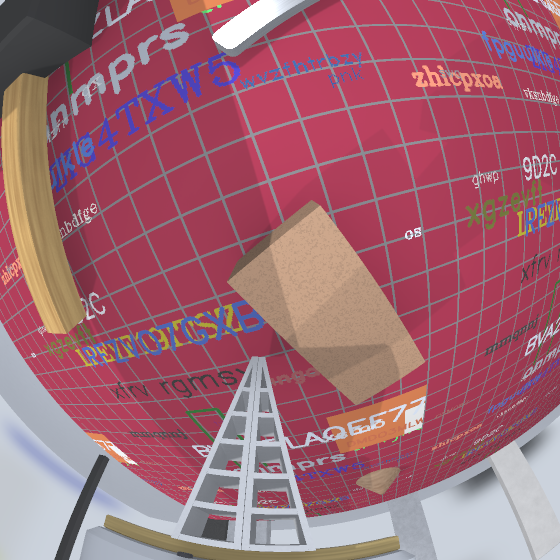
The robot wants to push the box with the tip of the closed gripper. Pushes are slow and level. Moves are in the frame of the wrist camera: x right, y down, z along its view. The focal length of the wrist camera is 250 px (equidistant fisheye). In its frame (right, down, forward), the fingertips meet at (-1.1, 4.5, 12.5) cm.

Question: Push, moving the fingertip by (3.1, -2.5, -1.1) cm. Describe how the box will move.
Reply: It slides along with almost no turn.
